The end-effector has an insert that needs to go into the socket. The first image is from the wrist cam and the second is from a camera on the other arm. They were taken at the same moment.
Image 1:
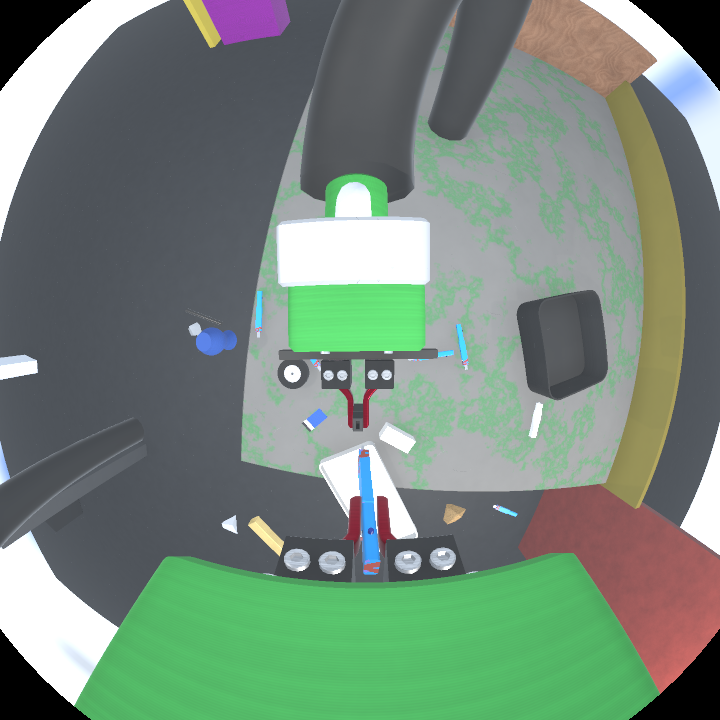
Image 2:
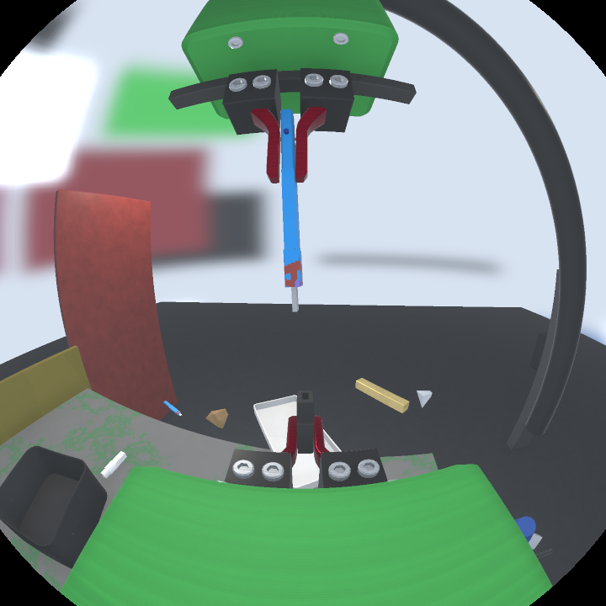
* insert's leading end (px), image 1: (362, 449)
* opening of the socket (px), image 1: (357, 425)
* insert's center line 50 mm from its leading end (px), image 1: (368, 522)
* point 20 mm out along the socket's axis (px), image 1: (356, 442)
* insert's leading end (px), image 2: (295, 310)
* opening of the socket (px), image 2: (305, 395)
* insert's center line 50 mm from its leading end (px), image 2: (288, 157)
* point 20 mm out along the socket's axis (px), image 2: (305, 340)
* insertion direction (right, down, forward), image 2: [0.00, 1.00, 0.09]
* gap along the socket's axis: 29.8 mm
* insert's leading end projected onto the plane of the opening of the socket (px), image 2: (296, 397)
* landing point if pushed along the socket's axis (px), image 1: (363, 422)
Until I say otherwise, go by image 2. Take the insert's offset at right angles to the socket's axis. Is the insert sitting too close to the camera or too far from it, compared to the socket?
Too close
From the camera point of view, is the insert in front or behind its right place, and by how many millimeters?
In front, 1.5 mm
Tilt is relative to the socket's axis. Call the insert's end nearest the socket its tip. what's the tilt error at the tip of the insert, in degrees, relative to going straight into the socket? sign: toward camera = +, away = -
-2°
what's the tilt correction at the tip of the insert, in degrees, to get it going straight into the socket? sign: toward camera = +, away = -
+2°
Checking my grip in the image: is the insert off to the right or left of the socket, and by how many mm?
Left, 3.1 mm
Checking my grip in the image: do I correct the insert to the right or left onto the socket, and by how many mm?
Right, 3.1 mm
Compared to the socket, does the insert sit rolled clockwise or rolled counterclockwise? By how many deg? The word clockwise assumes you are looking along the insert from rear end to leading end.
Can't tell exactly from this view: somewhere between 28° clockwise and 5° counterclockwise. I'd look again from closer, or from another side.
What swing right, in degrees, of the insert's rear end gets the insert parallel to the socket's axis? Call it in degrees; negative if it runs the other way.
3
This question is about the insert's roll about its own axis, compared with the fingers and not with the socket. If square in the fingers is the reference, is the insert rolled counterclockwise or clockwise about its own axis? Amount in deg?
Unclear from this view: somewhere between 18° clockwise and 15° counterclockwise. I'd look again from closer, or from another side.
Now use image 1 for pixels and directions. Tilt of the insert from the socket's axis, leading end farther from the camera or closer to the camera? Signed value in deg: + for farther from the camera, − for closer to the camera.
2
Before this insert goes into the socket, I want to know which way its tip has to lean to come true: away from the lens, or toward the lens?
Toward the lens
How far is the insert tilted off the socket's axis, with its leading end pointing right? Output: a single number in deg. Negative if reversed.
-3
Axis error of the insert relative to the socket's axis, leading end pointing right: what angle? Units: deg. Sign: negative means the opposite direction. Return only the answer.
-3
